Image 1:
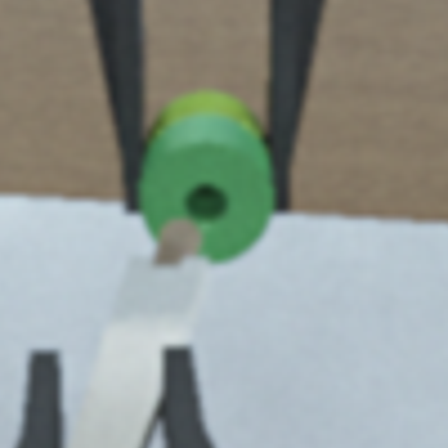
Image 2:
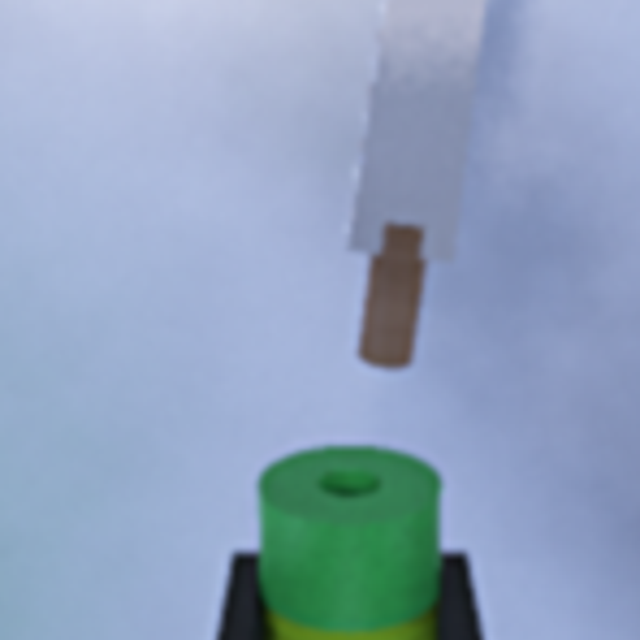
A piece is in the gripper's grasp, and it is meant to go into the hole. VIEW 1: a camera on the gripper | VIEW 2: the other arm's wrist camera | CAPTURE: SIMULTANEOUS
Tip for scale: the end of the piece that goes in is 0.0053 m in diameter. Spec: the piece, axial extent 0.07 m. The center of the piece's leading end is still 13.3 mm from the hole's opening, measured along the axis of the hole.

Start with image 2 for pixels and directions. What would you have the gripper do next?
Swing the piece's back end 7° left, pivoting on its leading end. Move the piece 3.3 mm left and 0.8 mm away from the camera. Then slide it straight in.
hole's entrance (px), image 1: (206, 205)
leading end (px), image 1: (181, 237)
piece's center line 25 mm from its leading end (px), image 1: (152, 321)
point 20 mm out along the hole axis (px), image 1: (206, 264)
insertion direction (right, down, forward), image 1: [0.05, -0.43, 0.90]
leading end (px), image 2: (384, 359)
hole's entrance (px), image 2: (349, 482)
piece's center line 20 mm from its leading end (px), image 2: (413, 150)
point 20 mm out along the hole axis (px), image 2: (349, 289)
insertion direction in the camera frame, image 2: [0.00, 0.90, 0.43]
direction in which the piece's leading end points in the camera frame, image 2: [-0.12, 0.90, 0.42]
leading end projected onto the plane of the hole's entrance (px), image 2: (383, 486)
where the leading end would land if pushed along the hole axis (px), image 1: (182, 199)

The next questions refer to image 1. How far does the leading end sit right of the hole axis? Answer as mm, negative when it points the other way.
-3.3

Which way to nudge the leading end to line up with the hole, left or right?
right
